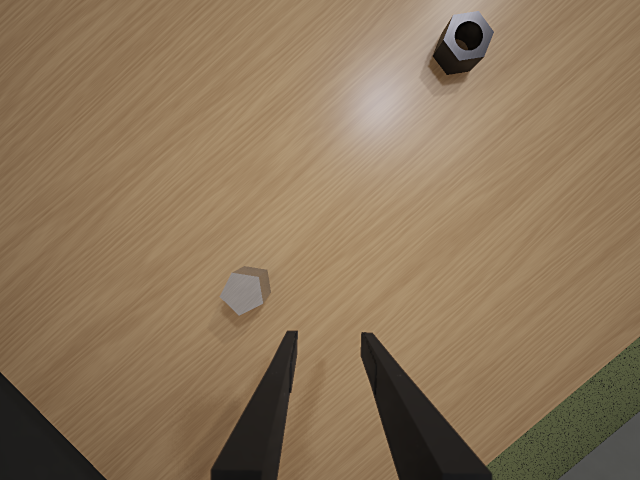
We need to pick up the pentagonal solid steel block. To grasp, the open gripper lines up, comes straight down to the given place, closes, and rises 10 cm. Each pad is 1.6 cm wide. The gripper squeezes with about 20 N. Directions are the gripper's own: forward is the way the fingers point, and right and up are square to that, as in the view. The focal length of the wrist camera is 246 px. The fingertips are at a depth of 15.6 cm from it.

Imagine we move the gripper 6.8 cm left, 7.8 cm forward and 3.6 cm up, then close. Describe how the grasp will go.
It's held firmly, and lifts cleanly.

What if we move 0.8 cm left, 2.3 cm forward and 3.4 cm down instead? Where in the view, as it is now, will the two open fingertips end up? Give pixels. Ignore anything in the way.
(287, 373) and (341, 374)

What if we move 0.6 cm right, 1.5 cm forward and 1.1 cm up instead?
(308, 316) and (366, 318)

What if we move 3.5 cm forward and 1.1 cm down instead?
(300, 335) and (352, 336)

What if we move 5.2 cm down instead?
(295, 422) and (357, 423)
